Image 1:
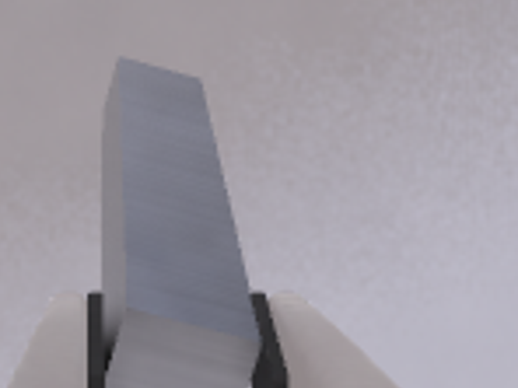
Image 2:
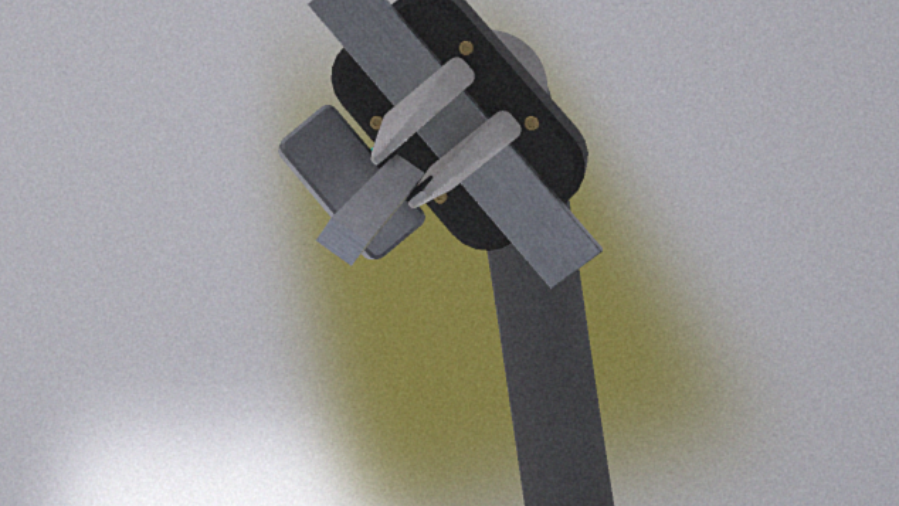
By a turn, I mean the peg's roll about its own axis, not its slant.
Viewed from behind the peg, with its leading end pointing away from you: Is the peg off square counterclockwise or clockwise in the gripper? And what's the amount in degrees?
clockwise, 15°
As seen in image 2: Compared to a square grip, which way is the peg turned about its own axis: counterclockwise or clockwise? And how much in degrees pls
counterclockwise, 15°
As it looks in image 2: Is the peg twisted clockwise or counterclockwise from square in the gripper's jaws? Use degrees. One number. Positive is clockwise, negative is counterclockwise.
-15
